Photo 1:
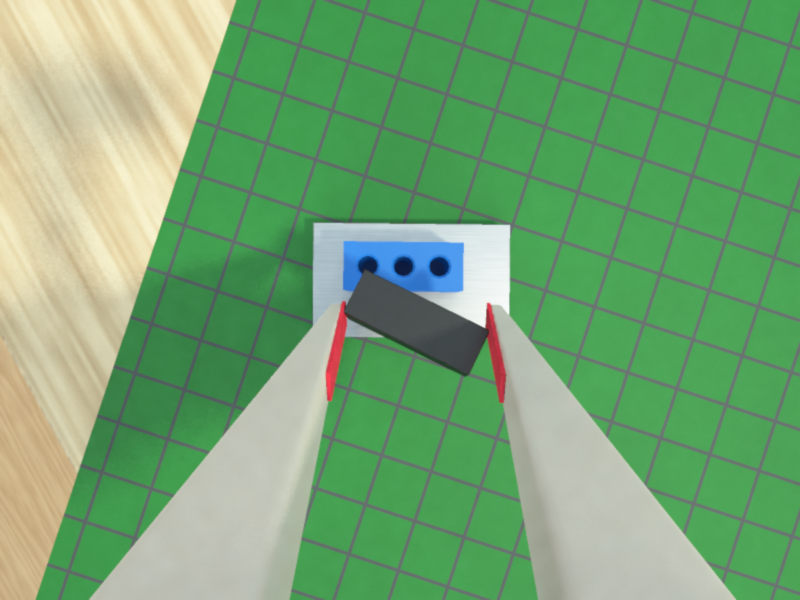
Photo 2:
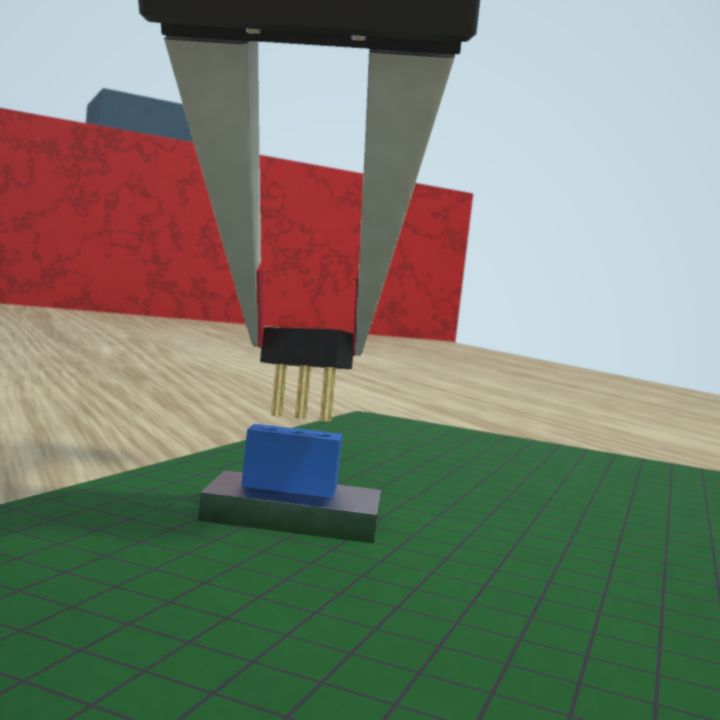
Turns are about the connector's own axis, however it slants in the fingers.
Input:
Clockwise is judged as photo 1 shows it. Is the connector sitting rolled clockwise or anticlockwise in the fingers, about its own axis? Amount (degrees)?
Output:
Clockwise, 26°
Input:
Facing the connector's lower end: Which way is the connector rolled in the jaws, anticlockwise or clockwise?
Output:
Anticlockwise
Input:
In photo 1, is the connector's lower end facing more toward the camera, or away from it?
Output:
Away
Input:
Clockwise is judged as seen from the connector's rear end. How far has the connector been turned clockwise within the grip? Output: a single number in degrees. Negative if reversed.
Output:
+26
